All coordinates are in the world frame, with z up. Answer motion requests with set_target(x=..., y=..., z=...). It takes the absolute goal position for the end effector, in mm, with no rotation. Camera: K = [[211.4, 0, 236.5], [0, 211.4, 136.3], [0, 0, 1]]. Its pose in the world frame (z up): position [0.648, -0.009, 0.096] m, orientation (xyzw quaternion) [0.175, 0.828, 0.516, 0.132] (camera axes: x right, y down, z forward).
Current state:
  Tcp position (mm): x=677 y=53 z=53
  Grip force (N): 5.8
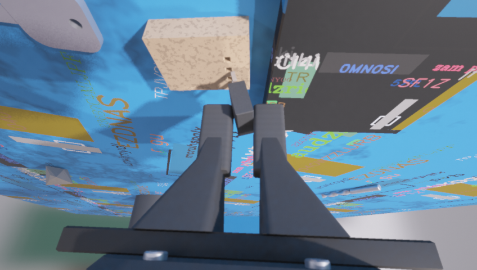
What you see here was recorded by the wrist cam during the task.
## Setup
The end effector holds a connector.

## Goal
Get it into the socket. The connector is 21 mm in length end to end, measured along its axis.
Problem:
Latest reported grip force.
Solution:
5.8 N
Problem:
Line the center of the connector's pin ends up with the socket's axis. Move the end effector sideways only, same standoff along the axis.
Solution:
set_target(x=676, y=47, z=53)
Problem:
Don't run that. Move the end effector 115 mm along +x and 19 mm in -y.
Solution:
set_target(x=792, y=34, z=53)
